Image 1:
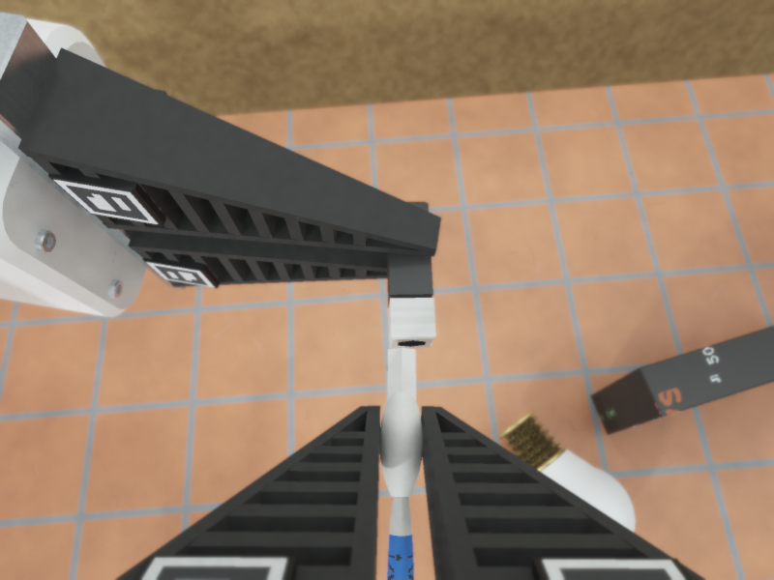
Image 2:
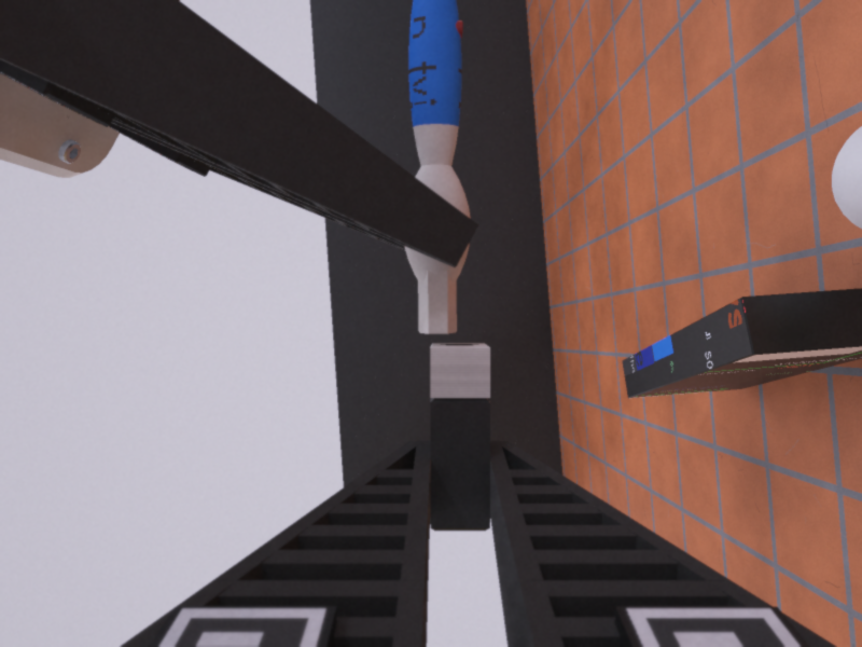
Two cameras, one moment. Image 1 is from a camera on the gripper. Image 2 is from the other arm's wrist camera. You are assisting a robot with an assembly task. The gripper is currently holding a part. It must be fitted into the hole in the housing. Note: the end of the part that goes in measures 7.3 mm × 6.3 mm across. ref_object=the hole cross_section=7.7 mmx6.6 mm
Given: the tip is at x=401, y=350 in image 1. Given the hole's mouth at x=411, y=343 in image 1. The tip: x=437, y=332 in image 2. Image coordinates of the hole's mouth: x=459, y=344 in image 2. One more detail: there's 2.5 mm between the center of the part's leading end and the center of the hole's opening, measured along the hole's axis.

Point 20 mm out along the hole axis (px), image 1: x=415, y=429
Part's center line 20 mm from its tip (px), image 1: x=401, y=440
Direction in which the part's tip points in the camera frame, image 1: [0.01, -0.95, 0.31]
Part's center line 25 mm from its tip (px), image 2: x=436, y=200
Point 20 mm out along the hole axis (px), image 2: x=459, y=242
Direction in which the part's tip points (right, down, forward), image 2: [0.01, 1.00, 0.06]
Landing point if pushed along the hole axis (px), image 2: x=437, y=345
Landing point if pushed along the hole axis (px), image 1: x=401, y=340
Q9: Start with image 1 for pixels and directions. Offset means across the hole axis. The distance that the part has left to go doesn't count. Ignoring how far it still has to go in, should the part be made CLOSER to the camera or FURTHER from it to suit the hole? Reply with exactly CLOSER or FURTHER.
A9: FURTHER
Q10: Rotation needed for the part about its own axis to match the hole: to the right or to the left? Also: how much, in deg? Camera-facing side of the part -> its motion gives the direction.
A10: 2° right
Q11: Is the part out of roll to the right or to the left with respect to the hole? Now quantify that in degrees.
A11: 2° left
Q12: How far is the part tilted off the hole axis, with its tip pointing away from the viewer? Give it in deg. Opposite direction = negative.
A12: 1
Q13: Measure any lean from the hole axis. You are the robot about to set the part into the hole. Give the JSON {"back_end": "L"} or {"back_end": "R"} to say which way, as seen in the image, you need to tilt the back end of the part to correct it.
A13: {"back_end": "R"}
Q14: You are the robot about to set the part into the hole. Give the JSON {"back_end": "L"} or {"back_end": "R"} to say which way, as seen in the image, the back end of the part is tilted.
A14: {"back_end": "L"}
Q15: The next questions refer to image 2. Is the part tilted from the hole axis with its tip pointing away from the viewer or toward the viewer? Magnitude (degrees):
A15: 2° away
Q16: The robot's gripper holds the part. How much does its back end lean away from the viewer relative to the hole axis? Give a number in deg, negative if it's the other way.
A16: -2
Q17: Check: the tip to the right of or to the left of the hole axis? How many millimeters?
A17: 4 mm left
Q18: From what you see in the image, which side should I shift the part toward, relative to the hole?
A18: The right
